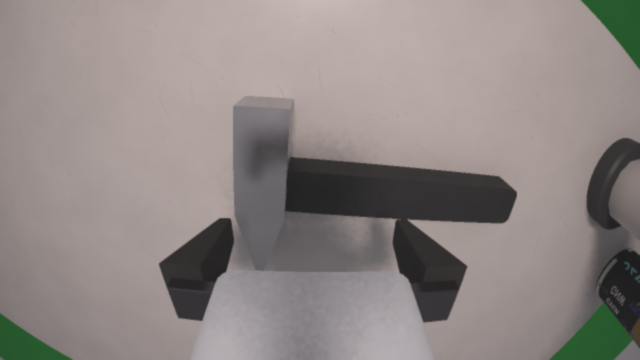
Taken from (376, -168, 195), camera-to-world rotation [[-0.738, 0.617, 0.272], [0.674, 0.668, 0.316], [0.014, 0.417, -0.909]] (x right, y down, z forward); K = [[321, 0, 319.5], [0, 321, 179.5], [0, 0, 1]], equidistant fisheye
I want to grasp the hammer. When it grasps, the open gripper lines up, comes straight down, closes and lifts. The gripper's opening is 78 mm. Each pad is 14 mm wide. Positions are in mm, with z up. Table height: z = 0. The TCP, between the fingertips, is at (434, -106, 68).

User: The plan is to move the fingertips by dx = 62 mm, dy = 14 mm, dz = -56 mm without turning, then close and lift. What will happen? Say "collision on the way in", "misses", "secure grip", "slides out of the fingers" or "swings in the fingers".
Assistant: swings in the fingers
